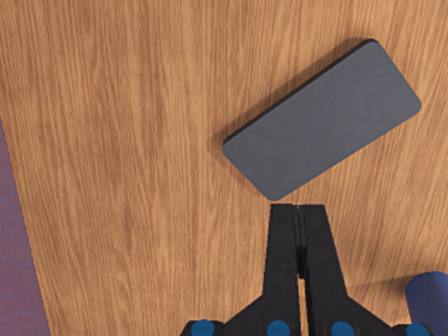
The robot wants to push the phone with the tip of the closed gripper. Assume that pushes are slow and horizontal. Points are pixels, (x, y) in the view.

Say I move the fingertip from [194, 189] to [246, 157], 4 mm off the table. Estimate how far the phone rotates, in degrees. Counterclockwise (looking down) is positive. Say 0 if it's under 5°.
0
